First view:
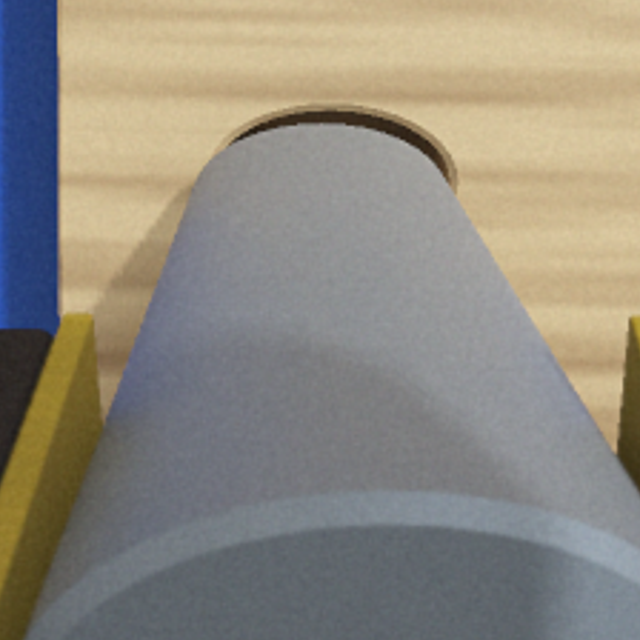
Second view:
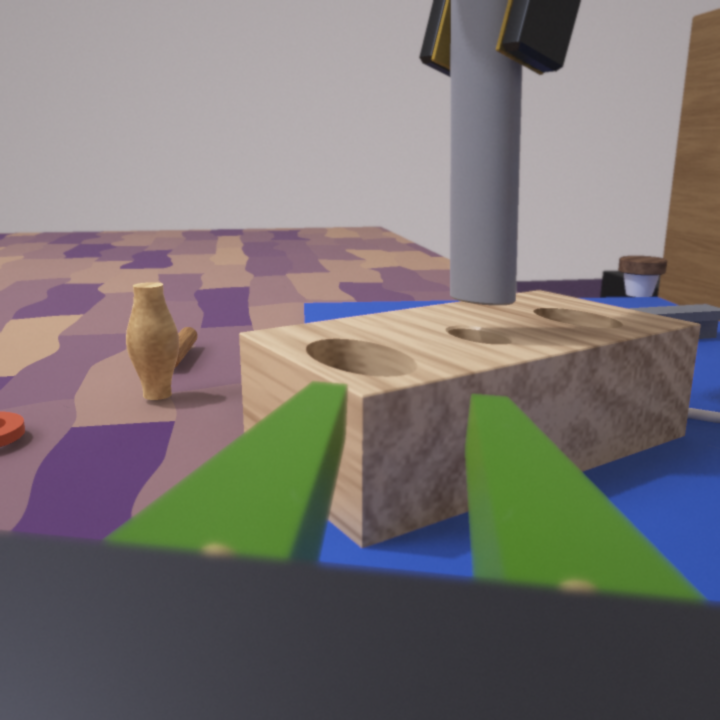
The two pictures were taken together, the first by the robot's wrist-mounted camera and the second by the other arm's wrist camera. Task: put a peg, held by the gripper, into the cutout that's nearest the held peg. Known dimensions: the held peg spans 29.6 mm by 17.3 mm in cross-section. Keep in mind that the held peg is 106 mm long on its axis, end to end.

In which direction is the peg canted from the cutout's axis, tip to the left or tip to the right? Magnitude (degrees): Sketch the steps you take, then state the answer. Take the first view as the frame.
Tip at [320, 196]
50 mm back along its center line: [333, 316]
If it were straight, that would be at [308, 322]
The difference has a component of 25.1 px to the right
At about 12.48 px/mm, that's 25.1 / 12.48 = 2.0 mm
Its rear end leans asin(2.0 / 50) = 2° that way, so its tip points to the left
=> Left, 2 degrees
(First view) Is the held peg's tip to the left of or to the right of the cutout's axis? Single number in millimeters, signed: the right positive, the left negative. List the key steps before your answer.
Tip at [320, 196], cutout at [331, 180]
Gap along the axis ≈ 13.5 mm
Pushed straight in, it lands at [322, 174]
Its miss has a component of 9.7 px to the left
Scale that way ≈ 7.94 px/mm
Offset = 9.7 / 7.94 = 1.2 mm
=> -1.2
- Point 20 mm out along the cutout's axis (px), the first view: [330, 214]
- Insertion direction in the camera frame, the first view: [-0.01, -0.12, 0.99]
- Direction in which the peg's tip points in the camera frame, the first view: [-0.05, -0.11, 0.99]
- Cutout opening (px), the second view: [479, 334]
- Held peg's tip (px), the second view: [481, 300]
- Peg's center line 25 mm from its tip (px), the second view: [482, 230]
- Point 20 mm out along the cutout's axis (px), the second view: [481, 281]
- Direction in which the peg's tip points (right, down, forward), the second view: [0.03, 0.97, 0.25]
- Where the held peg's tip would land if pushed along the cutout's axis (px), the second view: [480, 335]
